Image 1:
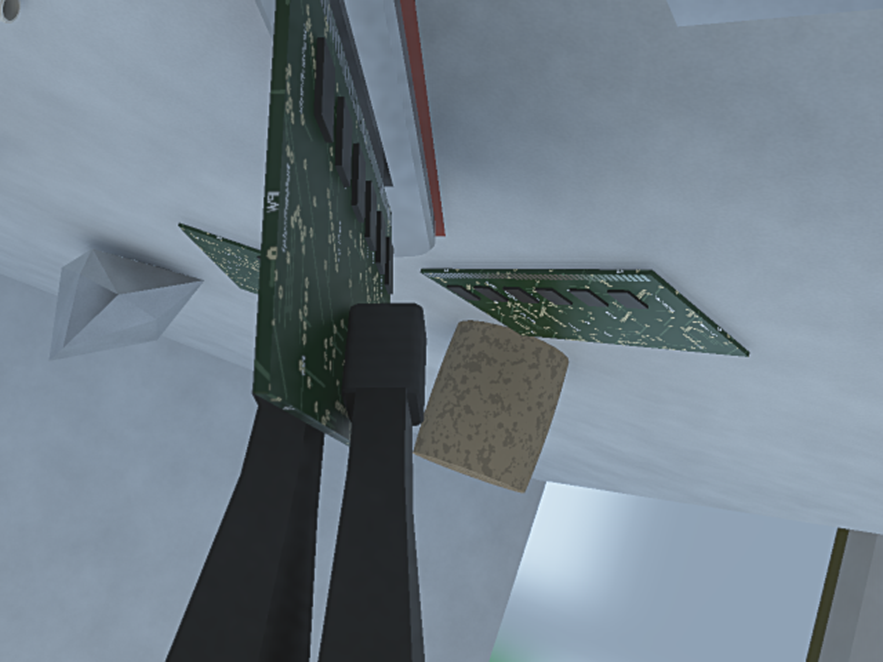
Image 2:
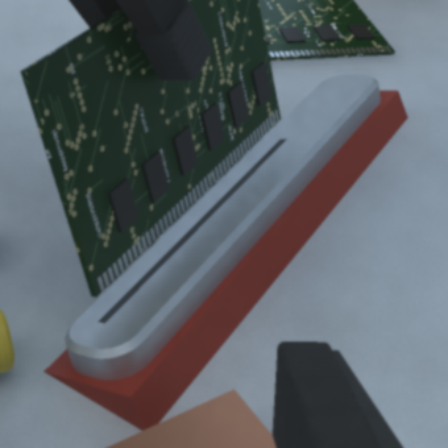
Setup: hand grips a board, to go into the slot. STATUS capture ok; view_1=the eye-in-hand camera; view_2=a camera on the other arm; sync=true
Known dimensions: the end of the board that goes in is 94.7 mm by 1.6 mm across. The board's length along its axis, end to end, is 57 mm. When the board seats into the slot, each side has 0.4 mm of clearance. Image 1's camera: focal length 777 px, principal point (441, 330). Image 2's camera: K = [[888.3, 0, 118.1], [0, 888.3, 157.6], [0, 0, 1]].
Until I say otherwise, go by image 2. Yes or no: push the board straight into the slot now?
Yes. It's lined up and straight, so guide it straight in.
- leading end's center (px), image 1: (356, 107)
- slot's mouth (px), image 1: (356, 71)
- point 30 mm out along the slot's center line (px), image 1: (351, 234)
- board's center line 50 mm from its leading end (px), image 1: (347, 396)
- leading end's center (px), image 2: (198, 196)
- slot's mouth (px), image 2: (204, 218)
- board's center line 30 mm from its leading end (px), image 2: (174, 94)
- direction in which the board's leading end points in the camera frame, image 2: [0.25, 0.88, 0.40]
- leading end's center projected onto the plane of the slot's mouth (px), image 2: (204, 218)
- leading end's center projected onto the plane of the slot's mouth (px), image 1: (357, 71)

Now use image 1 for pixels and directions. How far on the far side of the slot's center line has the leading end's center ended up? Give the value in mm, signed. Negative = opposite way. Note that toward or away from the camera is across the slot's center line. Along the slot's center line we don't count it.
0.0
